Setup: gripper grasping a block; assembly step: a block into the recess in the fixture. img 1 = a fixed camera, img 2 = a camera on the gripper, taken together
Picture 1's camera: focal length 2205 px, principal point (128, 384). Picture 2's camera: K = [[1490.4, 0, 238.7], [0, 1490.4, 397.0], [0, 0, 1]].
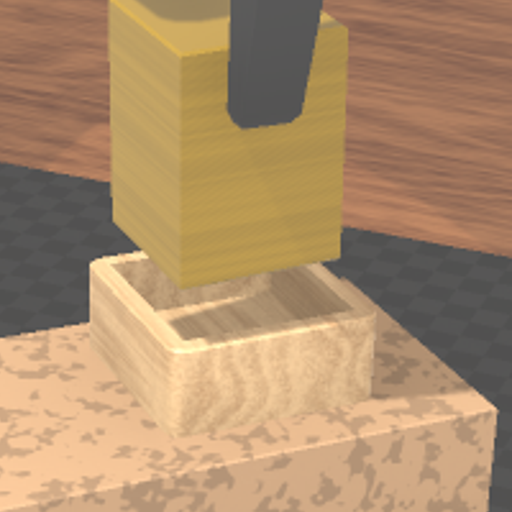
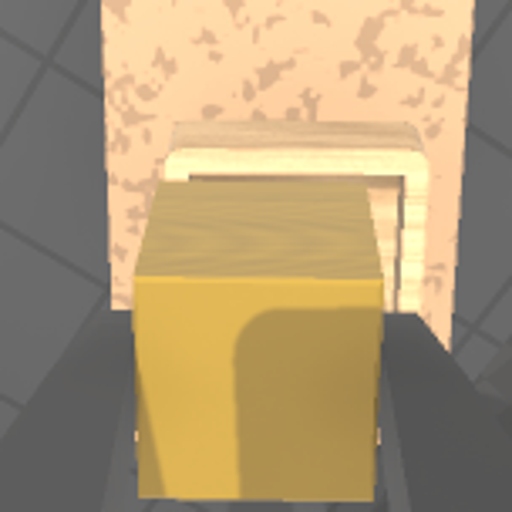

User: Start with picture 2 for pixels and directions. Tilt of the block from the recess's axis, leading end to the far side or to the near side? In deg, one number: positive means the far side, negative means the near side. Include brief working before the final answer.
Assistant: If it were straight, the block would be seen about 21° from end-on
It's seen about 20° from end-on
Its rear end leans 21 - 20 = 1° to the near side, so its leading end points to the far side
So: 1
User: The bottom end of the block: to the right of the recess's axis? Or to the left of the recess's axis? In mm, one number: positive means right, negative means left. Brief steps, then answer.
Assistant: Leading end at (261, 278), recess at (295, 275)
Gap along the axis ≈ 10.0 mm
Pushed straight in, it lands at (261, 250)
Its miss has a component of 33.3 px left
Scale that way ≈ 7.62 px/mm
Offset = 33.3 / 7.62 = 4.4 mm
So: -4.4
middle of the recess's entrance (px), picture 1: (230, 286)
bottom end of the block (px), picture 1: (224, 241)
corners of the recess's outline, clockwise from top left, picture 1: (110, 264), (272, 237), (354, 309), (183, 341)
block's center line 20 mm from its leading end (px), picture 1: (225, 114)
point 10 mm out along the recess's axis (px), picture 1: (232, 226)
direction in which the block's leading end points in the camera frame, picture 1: [0.01, 0.87, 0.49]
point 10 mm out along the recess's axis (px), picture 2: (296, 304)
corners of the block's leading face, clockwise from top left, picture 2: (162, 183), (362, 185), (354, 369), (165, 366)
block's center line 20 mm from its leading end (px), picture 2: (258, 338)
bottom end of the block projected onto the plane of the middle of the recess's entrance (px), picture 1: (221, 302)
